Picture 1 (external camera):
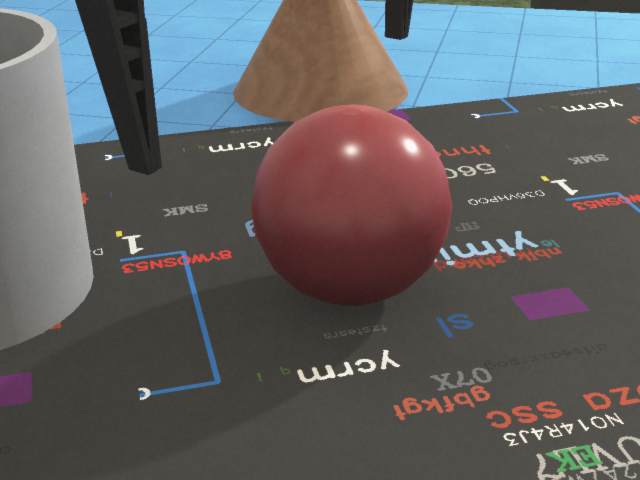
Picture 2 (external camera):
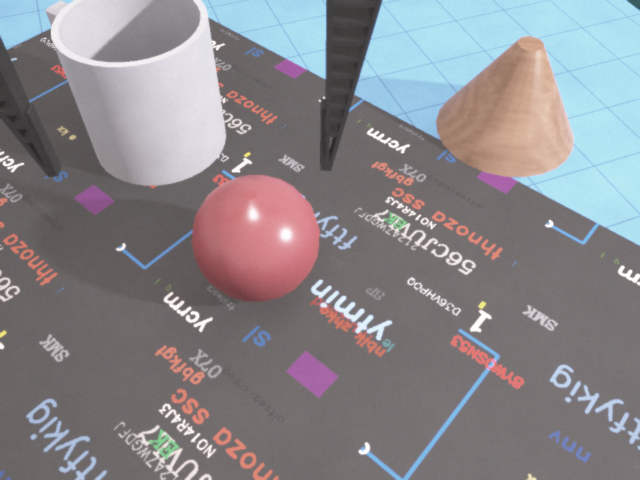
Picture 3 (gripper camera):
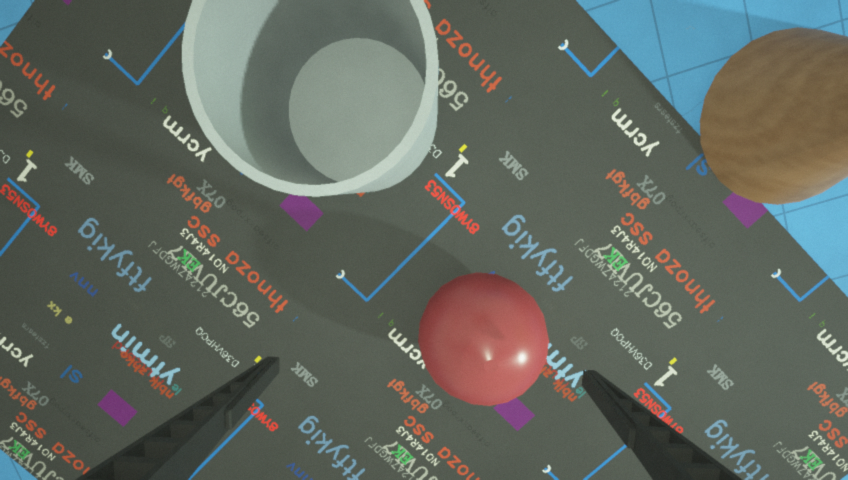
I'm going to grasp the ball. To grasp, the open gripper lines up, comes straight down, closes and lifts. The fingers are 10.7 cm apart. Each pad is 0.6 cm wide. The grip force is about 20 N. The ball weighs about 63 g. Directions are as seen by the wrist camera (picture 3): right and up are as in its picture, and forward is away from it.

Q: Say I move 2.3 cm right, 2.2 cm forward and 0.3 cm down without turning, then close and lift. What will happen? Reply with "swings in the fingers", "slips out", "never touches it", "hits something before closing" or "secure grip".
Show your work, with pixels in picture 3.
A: Open fingertips: [355, 353] and [616, 364]
Their height above the table: 4.9 cm
Way in: clear.
The fingers overlap it by 0.9 cm from their tips.
They meet a corner or a slope.
That's too steep for friction to hold.
Answer: slips out
